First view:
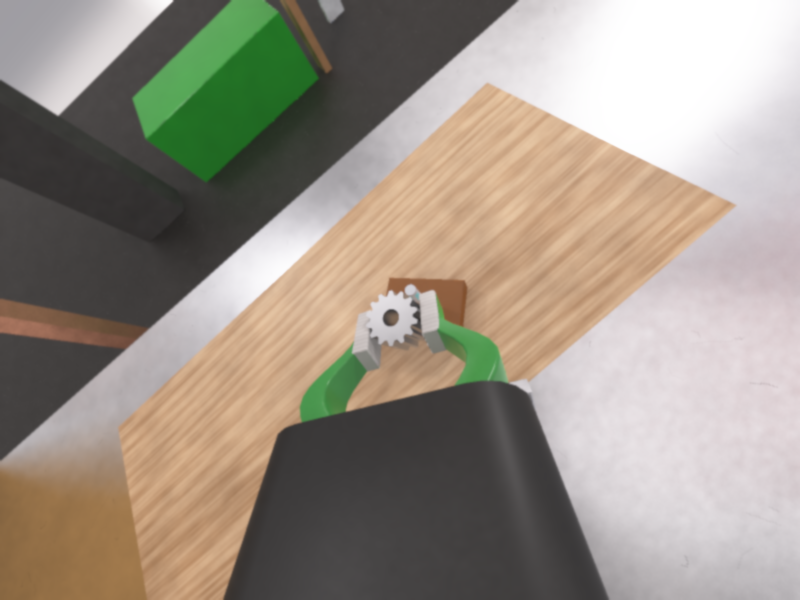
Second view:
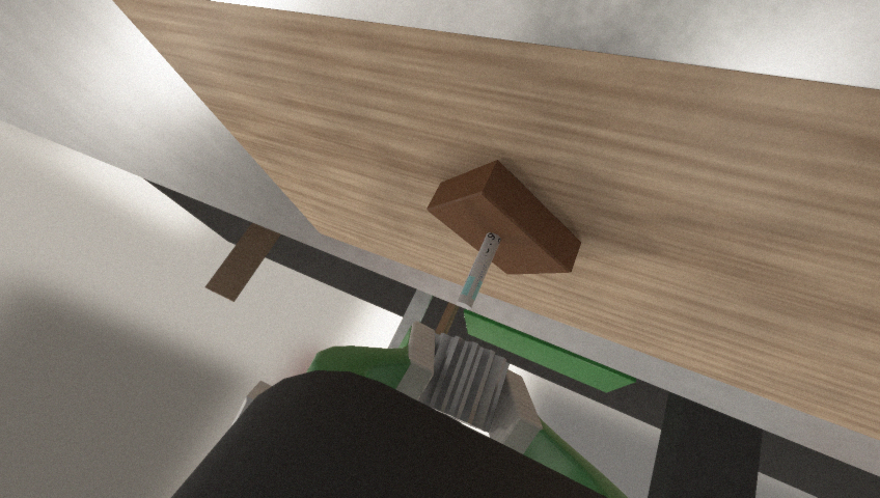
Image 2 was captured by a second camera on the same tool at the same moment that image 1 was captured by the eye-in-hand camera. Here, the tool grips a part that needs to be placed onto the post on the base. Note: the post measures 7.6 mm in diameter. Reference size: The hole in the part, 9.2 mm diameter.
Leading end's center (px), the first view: x=406, y=325
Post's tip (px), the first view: x=410, y=289
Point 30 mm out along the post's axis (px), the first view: x=394, y=272
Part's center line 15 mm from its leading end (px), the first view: x=396, y=320
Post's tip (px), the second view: x=463, y=305
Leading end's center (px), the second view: x=470, y=349
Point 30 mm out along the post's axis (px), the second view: x=435, y=368
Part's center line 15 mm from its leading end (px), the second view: x=455, y=391
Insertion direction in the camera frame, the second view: [0.42, -0.84, 0.36]
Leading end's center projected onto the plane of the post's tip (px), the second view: x=492, y=296
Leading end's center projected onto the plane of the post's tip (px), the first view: x=417, y=333
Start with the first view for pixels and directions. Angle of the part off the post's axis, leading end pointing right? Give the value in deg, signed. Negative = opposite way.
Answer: +2
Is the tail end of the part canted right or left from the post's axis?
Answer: Left
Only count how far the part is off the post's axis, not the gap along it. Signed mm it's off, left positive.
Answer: -4.5 mm
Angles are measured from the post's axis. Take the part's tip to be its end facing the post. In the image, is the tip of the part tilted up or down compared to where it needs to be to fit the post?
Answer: up
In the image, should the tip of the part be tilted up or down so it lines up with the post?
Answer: down
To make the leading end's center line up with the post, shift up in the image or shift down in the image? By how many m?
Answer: 0.0303 m up
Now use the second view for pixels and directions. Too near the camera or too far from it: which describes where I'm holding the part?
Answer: Too near the camera.
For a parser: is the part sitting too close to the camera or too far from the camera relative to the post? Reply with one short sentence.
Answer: It is too close to the camera.
